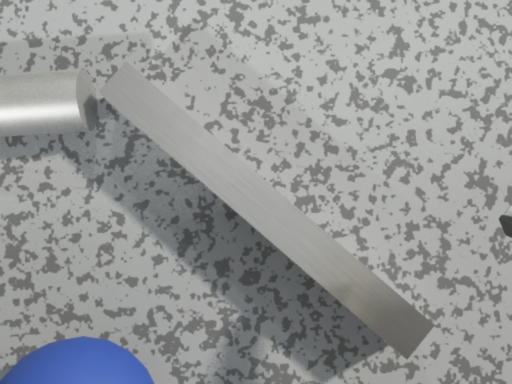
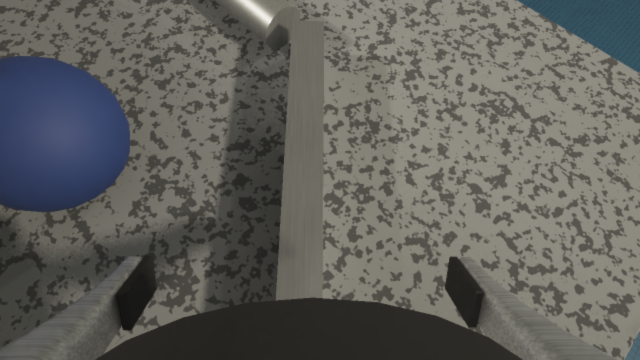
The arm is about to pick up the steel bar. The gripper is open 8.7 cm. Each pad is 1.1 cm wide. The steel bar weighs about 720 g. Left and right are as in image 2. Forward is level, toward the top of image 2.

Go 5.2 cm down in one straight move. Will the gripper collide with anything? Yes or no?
No
